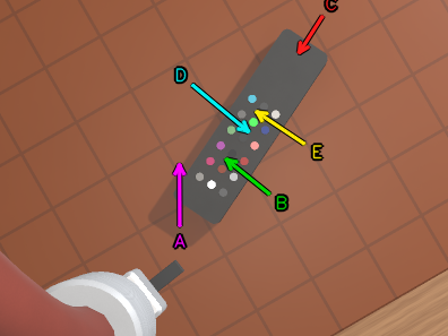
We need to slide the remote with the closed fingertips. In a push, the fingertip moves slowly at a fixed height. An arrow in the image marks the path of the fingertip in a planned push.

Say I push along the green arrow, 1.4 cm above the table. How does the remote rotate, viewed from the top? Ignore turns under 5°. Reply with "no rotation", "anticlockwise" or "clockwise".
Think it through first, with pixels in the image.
The push goes from (269, 193) to (226, 159).
In the image, it goes mostly left.
The center of mass is at (251, 127).
The push's line passes below the center of mass.
Pushing left, below the center of mass, turns it clockwise.
Answer: clockwise
